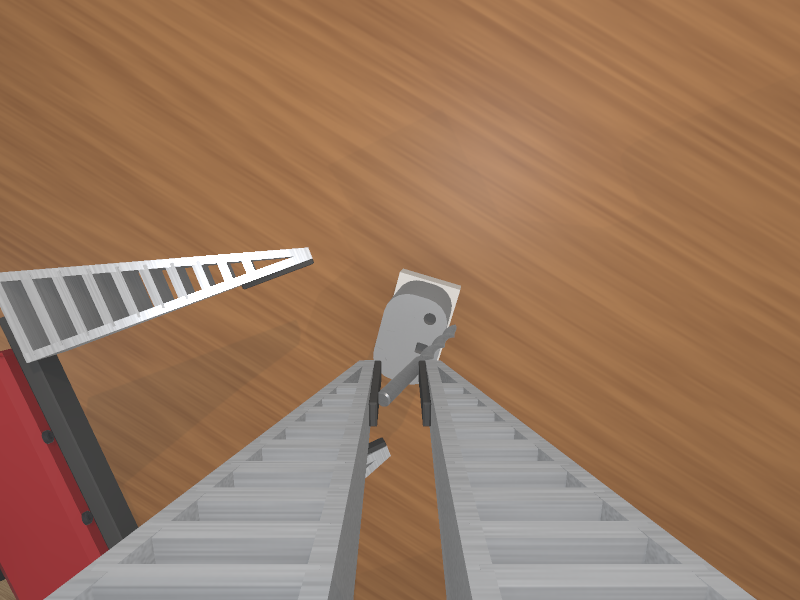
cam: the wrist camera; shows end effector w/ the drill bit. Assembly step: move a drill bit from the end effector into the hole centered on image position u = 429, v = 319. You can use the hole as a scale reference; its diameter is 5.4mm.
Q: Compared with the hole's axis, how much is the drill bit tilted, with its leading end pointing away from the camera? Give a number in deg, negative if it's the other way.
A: -5
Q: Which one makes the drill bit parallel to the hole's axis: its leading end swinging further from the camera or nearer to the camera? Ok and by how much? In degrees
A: 5° further
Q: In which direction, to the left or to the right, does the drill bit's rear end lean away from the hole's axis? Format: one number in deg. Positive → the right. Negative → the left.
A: -13
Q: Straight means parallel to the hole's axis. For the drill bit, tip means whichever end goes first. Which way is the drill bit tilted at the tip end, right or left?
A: Right
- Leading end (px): (453, 329)
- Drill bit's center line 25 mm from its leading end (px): (431, 351)
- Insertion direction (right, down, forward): [0.18, -0.25, 0.95]
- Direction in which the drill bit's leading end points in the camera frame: [0.41, -0.25, 0.87]
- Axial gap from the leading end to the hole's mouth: 11 mm
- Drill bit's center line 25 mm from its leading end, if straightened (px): (448, 351)
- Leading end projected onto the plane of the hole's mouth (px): (455, 321)
